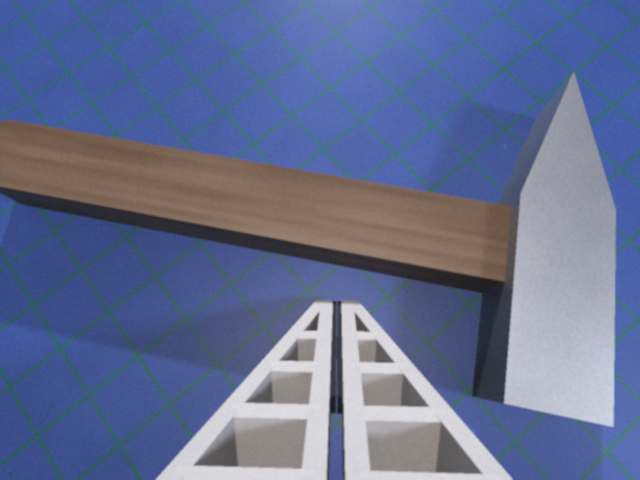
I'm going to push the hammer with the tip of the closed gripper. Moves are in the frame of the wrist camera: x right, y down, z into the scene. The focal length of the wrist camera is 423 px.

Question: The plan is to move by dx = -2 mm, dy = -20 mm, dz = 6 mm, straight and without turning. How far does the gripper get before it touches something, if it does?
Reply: About 12 mm

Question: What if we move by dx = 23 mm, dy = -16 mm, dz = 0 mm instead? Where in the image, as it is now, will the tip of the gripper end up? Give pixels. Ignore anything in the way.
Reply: (423, 249)

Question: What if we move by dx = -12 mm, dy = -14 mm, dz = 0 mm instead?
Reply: (292, 255)

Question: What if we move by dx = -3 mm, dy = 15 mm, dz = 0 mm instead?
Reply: (325, 362)

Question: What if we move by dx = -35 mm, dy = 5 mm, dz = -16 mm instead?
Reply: (187, 342)

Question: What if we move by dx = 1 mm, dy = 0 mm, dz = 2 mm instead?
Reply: (341, 306)
